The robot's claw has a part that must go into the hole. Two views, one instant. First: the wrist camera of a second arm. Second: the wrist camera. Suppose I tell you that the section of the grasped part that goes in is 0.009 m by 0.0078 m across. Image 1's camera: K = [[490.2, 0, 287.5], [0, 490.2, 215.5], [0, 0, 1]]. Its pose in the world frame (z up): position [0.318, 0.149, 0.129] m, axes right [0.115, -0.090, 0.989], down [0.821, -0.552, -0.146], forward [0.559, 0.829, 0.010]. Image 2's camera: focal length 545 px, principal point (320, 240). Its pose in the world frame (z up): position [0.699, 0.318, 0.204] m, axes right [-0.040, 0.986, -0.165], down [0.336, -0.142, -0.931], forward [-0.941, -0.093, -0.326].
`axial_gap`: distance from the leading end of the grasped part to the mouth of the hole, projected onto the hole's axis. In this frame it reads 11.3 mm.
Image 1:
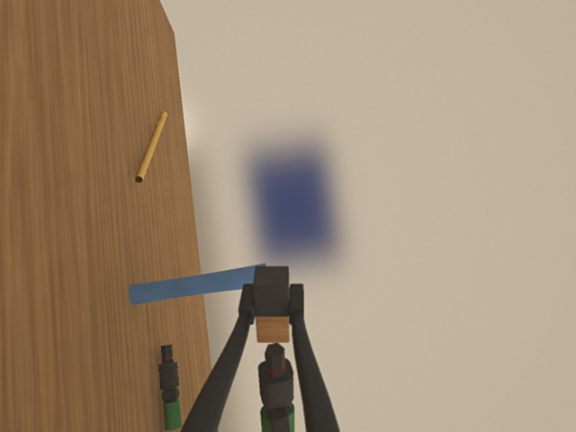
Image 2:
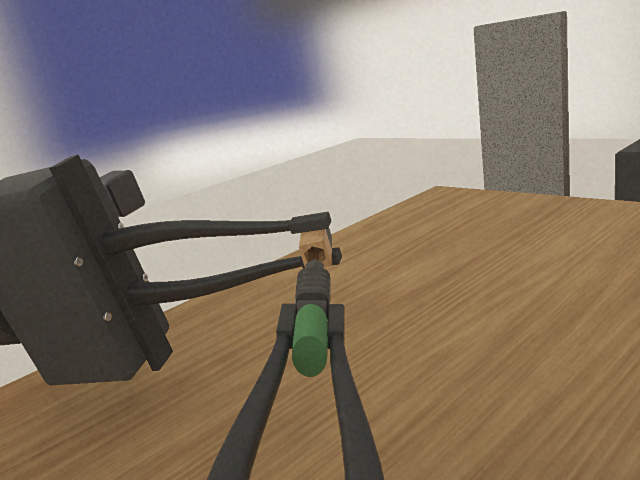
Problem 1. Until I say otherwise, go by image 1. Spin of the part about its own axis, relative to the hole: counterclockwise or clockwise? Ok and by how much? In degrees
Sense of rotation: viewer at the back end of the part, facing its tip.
15 degrees clockwise
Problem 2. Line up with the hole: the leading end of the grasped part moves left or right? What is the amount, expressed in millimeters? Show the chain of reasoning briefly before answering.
Tip at (274, 349), hole at (273, 331)
Gap along the axis ≈ 11.3 mm
Pushed straight in, it lands at (273, 331)
Its miss has a component of 0.0 px left
Scale that way ≈ 2.4 px/mm
Offset = 0.0 / 2.4 = 0.0 mm
=> 0.0 mm
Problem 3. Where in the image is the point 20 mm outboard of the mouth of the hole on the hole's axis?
(275, 363)
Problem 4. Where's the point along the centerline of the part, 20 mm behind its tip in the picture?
(276, 379)
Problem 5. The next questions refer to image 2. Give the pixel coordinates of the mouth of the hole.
(315, 256)
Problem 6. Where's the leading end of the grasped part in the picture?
(314, 268)
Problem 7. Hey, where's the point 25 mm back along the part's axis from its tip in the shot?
(313, 298)
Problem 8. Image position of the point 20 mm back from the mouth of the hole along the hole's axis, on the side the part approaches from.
(313, 278)
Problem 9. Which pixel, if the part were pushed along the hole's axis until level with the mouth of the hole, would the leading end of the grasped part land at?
(315, 256)
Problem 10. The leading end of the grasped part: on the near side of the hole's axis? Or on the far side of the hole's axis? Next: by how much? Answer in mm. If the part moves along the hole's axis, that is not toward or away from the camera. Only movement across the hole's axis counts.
0.0 mm
